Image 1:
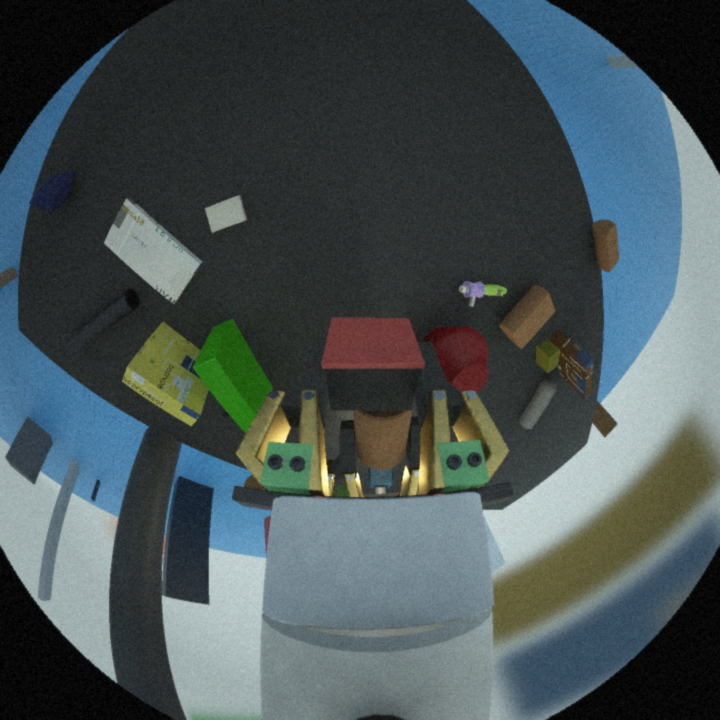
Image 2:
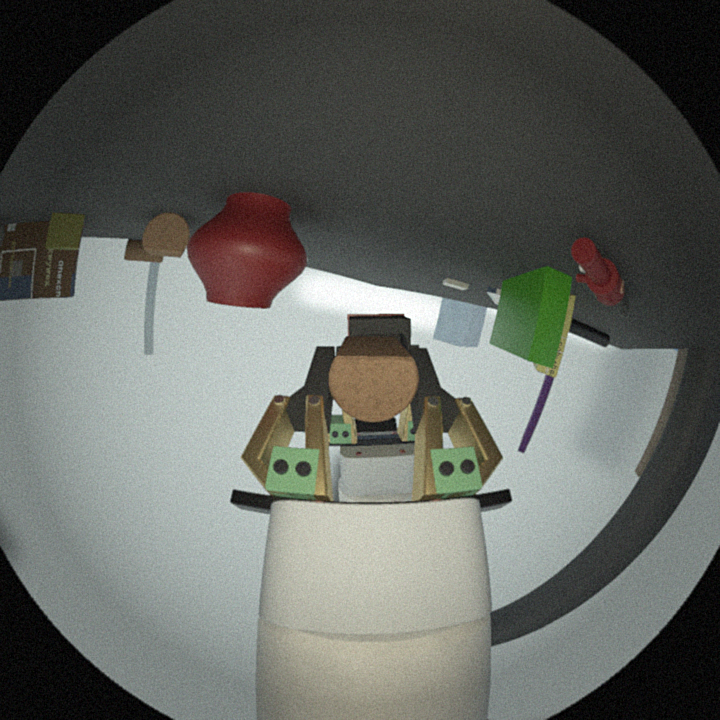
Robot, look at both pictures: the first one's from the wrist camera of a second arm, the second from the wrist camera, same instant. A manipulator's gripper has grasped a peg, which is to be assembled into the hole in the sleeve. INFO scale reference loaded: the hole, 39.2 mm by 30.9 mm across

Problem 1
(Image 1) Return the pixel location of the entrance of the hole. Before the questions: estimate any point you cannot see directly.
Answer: [370, 384]

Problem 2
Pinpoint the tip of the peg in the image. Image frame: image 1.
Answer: [382, 395]

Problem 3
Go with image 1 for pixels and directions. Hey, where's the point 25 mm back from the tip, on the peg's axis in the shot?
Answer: [382, 420]

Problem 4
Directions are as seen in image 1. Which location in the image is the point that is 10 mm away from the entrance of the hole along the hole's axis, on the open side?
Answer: [369, 396]

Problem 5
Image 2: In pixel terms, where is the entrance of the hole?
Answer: [380, 349]

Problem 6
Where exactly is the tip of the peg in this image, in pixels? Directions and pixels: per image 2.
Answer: [369, 352]

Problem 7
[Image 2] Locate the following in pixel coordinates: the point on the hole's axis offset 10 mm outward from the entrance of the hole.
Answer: [382, 353]

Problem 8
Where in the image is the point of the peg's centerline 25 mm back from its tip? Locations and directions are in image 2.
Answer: [371, 361]

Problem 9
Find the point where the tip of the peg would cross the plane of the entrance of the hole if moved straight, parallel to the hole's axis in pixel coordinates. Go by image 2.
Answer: [368, 350]

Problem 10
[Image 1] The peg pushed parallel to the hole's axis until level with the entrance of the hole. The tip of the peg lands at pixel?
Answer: [383, 384]

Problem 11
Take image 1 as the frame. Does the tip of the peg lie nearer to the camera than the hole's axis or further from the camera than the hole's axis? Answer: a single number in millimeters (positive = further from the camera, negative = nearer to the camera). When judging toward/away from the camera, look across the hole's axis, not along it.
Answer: 0.7

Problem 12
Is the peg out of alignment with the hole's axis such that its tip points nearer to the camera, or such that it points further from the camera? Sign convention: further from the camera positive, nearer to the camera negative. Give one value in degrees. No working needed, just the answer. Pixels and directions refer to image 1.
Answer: -1

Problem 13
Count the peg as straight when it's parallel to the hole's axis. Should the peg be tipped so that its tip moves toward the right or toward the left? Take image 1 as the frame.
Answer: Its tip should move toward the right.

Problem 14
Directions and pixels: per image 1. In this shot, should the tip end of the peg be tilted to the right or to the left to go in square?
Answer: It should be tilted to the right.

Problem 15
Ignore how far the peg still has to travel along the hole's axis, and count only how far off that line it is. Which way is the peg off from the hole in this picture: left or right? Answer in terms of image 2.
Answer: left
